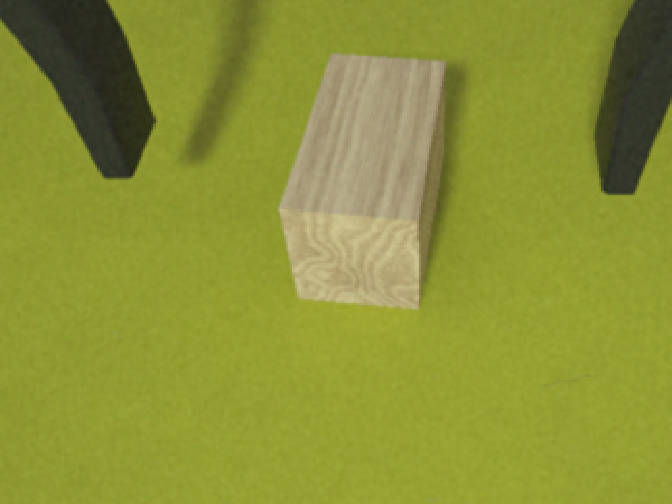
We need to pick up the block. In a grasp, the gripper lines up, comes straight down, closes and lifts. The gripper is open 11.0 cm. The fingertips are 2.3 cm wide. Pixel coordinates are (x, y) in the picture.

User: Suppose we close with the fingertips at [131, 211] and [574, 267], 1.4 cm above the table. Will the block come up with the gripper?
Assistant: Yes
